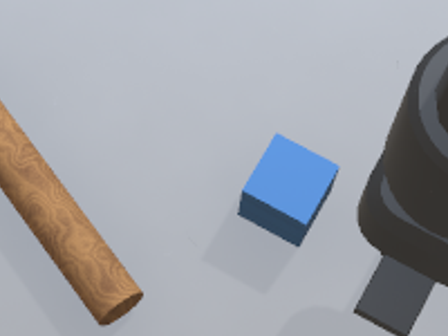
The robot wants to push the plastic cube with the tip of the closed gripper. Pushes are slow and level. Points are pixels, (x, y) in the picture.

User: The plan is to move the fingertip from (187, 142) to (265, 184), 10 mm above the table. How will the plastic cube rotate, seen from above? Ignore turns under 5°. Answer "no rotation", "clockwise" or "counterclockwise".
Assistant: no rotation
